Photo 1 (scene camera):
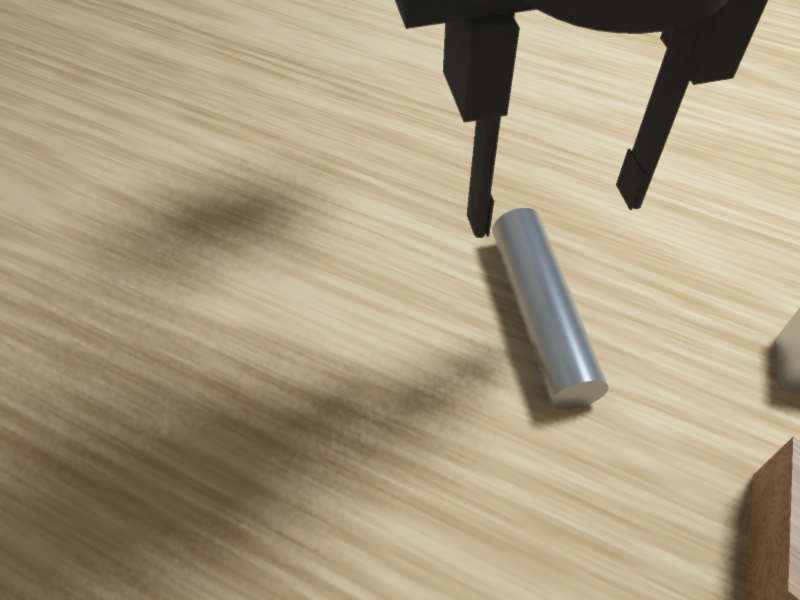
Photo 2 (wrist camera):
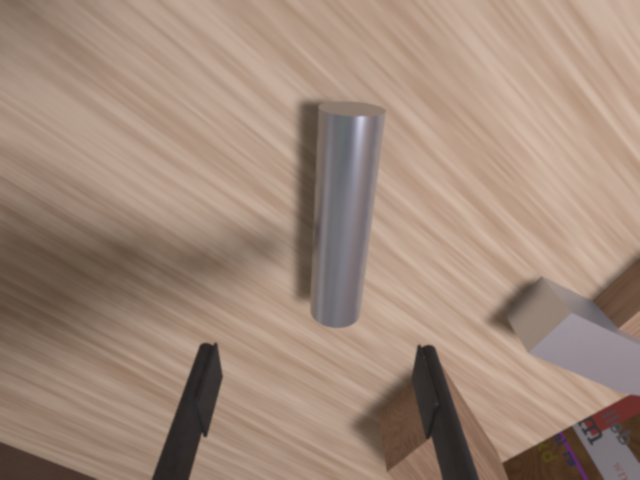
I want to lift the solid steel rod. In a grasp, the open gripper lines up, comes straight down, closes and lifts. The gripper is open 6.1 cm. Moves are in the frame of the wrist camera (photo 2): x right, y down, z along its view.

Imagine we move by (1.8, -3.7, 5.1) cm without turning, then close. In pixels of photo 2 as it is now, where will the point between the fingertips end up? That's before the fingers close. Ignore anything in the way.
(358, 241)

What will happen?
The fingers miss it, and close on air.

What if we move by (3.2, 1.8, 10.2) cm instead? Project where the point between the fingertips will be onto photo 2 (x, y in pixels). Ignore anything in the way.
(374, 337)
